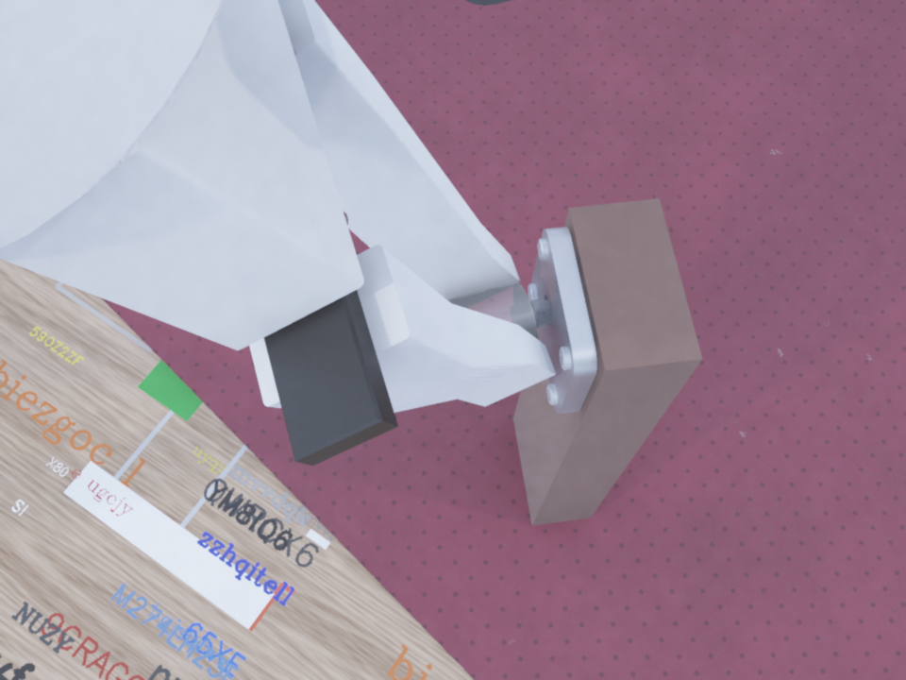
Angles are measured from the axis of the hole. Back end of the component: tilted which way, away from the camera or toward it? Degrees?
Toward the camera, 5°

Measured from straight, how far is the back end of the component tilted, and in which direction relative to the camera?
5°, toward the camera

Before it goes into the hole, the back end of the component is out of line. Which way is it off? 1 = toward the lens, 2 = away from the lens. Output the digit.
1

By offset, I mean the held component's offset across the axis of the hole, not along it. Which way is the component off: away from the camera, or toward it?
toward

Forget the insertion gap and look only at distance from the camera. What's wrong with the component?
Too close to the camera.

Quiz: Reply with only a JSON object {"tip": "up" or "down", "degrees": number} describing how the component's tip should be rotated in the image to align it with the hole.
{"tip": "down", "degrees": 8}

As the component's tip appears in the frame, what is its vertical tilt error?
Tip tilted up

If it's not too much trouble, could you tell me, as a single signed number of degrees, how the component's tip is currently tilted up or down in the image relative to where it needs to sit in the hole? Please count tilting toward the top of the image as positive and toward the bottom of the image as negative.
+8°
